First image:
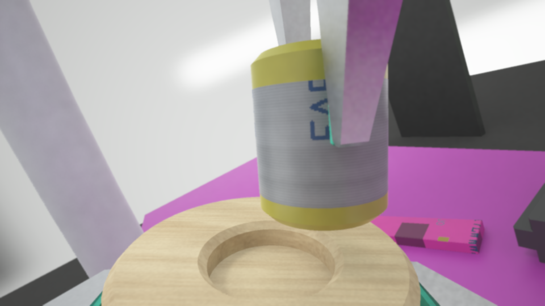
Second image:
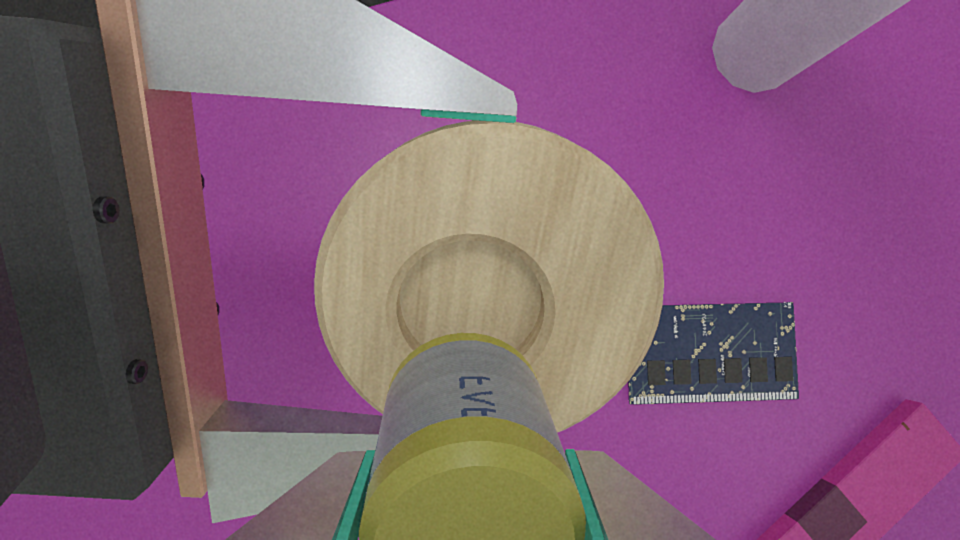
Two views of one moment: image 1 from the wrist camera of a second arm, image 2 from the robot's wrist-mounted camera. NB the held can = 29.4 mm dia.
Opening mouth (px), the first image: (270, 251)
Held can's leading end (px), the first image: (322, 208)
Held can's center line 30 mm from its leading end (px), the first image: (317, 80)
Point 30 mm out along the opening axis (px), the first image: (270, 131)
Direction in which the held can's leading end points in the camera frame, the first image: [0.06, 0.99, 0.15]
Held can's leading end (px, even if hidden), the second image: (463, 397)
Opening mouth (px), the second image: (470, 315)
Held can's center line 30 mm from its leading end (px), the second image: (472, 514)
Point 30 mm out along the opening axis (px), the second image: (470, 400)
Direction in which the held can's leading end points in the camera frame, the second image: [-0.07, -0.29, 0.96]
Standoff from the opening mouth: 11.5 mm
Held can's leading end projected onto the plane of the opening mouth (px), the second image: (464, 366)
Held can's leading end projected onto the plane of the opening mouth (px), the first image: (320, 251)

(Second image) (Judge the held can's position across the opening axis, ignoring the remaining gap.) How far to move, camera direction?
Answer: 12.3 mm toward the camera.

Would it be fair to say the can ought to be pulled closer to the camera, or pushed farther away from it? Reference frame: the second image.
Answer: pulled

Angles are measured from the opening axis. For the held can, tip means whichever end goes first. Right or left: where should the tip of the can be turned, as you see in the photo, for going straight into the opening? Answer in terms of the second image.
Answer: right

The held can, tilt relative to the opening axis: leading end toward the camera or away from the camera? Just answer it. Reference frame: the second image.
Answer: Away

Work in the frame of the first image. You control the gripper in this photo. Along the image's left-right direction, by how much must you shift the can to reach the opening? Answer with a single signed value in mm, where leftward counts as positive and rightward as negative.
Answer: +12.3 mm

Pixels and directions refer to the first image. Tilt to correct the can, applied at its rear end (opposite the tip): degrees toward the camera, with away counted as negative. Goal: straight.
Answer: 2.5°

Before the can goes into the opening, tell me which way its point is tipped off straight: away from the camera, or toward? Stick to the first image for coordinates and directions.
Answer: Toward
